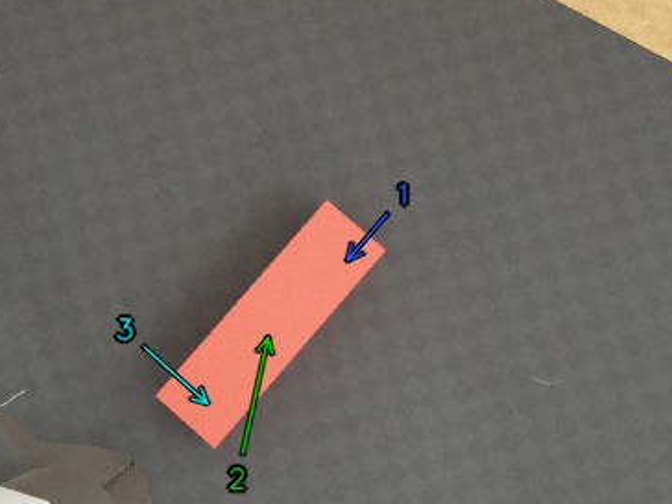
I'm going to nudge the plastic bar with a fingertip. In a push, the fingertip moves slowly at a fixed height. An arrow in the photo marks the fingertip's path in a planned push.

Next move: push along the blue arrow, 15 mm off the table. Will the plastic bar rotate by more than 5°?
No.
